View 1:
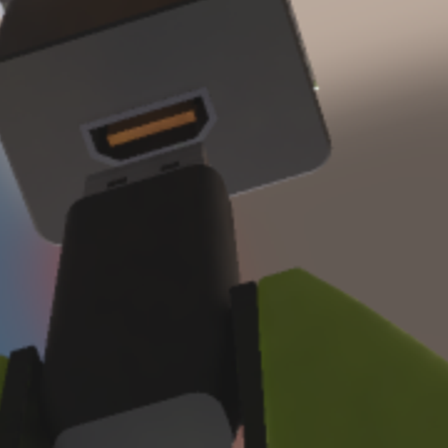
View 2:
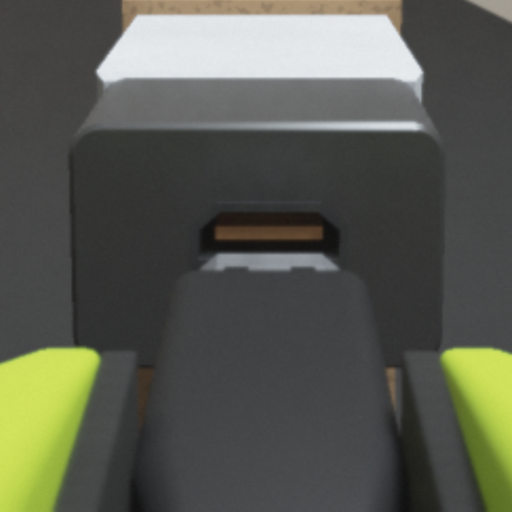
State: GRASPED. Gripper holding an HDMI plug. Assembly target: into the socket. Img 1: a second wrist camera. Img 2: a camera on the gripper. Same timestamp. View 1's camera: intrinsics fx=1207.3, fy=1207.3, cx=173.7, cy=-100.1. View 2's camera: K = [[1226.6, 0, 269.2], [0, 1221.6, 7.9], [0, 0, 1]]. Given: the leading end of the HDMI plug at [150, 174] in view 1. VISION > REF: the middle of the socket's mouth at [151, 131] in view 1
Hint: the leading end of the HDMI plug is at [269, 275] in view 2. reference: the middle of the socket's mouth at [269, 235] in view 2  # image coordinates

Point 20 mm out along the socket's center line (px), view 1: [149, 210]
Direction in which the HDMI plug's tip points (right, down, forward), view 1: [-0.01, -0.24, 0.97]
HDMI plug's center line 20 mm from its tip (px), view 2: [269, 367]
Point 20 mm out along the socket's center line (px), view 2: [269, 308]
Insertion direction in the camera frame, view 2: [0.00, -0.14, 0.99]
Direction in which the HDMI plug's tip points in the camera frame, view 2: [0.00, -0.15, 0.99]
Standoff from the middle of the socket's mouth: 11.7 mm
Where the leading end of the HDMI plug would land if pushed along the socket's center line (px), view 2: [269, 235]
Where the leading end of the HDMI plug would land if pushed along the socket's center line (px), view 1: [150, 131]
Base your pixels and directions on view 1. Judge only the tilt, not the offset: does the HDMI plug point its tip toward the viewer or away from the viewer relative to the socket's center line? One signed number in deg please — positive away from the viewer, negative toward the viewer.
0
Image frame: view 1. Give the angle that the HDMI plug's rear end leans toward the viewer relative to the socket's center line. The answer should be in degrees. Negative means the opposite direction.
0
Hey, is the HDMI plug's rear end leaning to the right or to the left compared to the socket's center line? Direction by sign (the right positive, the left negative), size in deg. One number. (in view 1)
0
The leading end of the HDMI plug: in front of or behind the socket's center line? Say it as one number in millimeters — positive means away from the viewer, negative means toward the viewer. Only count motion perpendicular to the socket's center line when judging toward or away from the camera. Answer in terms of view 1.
0.0
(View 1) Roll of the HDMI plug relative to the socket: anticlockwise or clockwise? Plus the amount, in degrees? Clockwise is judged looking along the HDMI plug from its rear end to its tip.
0°
